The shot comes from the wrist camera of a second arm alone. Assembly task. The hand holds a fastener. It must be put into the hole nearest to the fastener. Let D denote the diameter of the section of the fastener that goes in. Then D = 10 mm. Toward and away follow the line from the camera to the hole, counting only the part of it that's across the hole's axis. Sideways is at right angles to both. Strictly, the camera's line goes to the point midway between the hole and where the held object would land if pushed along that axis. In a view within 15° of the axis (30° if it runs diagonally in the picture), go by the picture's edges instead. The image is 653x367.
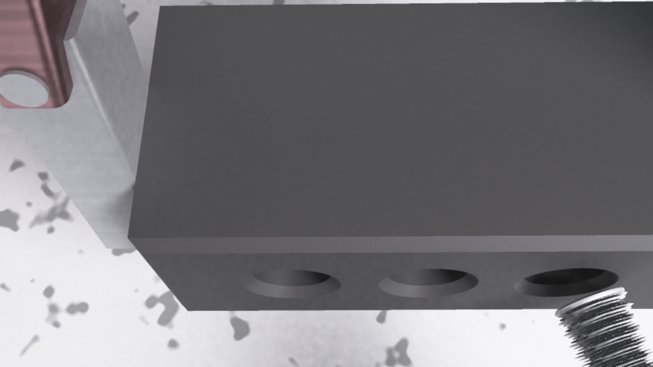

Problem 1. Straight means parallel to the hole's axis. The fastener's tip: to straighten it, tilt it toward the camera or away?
Away, by 7°.
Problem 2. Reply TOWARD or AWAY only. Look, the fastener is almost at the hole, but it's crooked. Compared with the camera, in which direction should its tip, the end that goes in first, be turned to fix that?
AWAY
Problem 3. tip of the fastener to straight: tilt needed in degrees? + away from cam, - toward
+7°
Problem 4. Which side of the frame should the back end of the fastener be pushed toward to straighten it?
Left
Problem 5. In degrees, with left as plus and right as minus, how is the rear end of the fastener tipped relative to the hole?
-16°
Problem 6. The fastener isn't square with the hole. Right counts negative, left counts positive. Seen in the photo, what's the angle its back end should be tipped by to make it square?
16°
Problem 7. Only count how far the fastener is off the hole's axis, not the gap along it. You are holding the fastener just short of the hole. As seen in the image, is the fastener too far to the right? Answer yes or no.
Yes
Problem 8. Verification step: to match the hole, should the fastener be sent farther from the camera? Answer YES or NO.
NO
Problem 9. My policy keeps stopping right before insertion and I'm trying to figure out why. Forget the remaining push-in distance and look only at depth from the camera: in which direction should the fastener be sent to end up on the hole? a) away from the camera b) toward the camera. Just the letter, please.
b
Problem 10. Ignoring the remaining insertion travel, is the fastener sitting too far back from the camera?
Yes.
